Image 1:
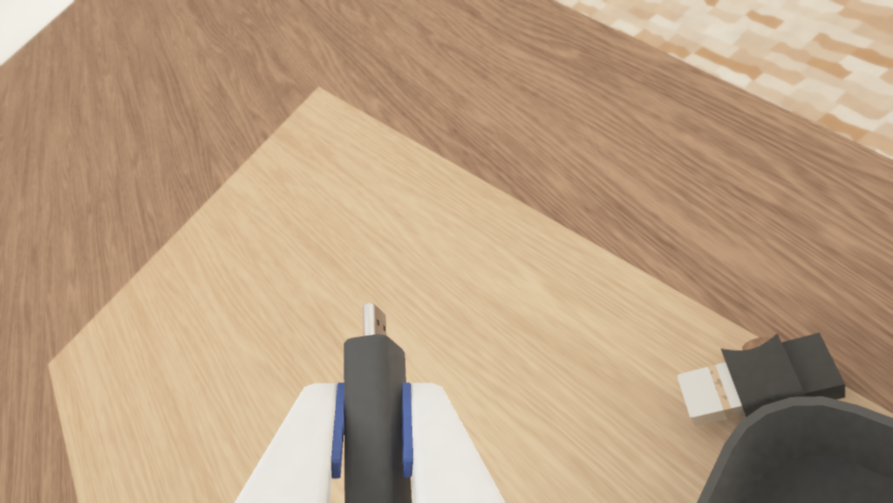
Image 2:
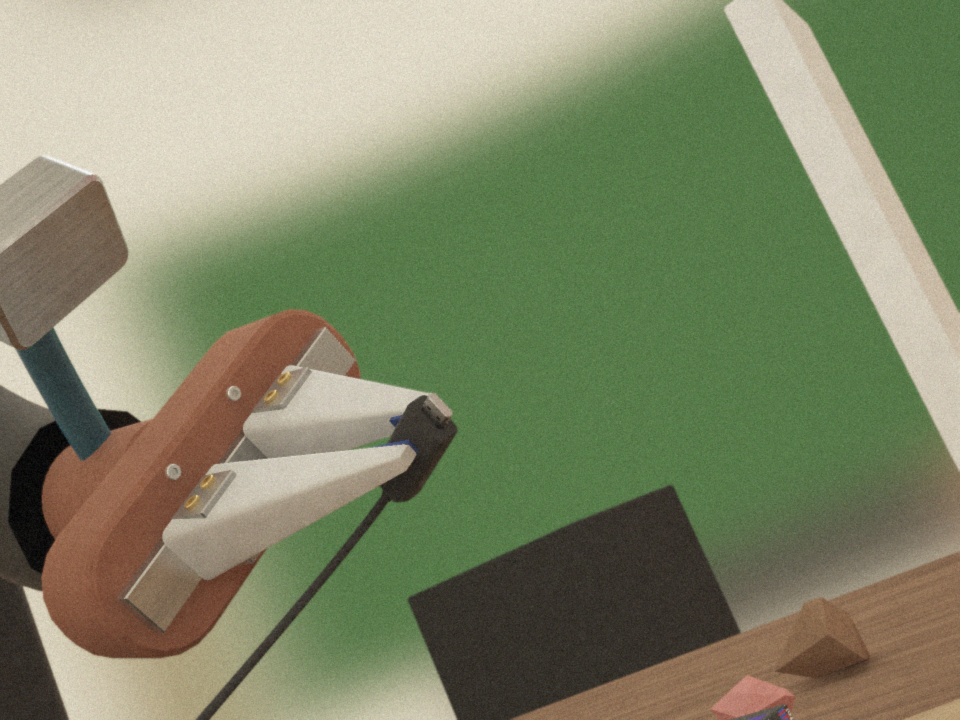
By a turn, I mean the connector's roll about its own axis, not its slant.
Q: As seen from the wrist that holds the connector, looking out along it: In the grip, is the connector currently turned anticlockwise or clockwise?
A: anticlockwise
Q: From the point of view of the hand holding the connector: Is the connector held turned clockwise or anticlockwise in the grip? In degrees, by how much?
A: anticlockwise, 19°
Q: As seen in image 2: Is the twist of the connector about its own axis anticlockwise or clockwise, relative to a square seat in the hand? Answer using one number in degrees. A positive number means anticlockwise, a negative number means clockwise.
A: -19
